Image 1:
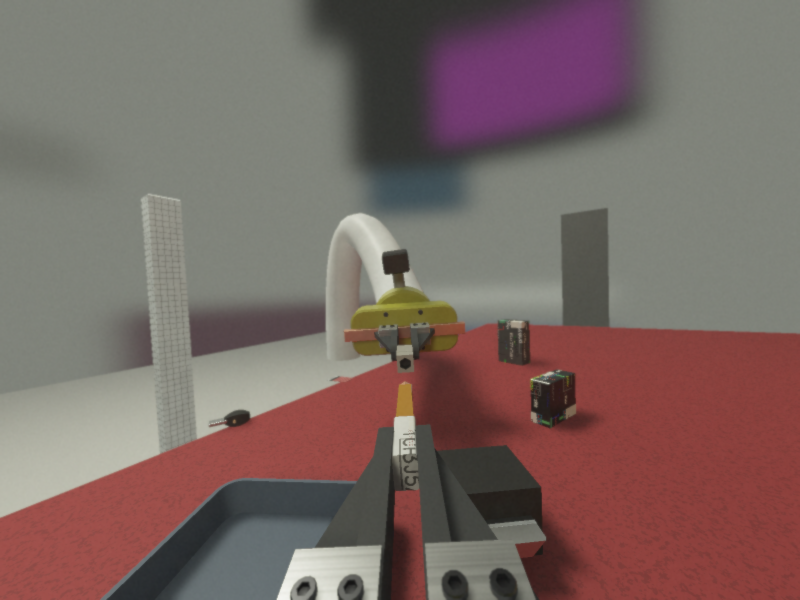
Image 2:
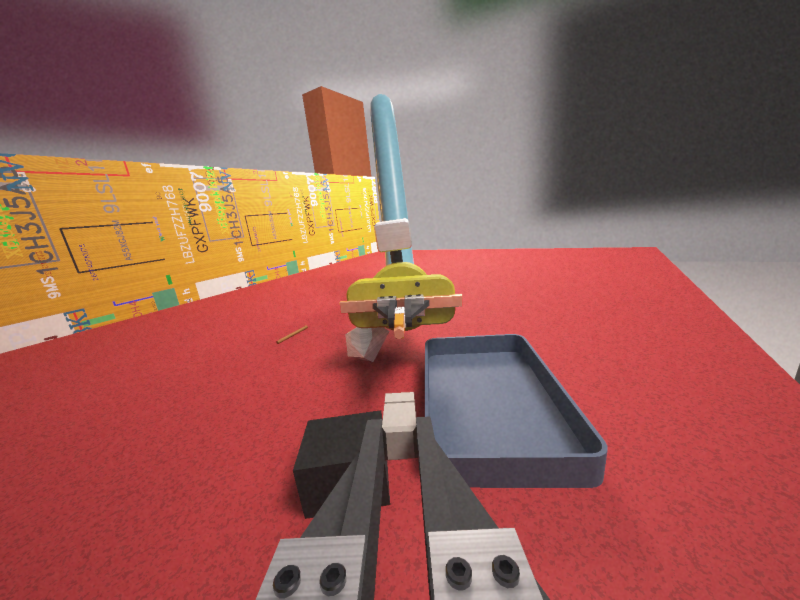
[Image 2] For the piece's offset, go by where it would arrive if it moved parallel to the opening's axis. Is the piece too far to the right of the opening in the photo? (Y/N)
N
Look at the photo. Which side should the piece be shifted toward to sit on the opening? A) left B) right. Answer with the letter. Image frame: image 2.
B
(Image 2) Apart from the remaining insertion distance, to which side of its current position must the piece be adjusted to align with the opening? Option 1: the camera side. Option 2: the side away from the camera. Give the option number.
2
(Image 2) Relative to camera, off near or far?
Near
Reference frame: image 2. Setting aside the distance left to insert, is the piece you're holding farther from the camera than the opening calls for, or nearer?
Nearer
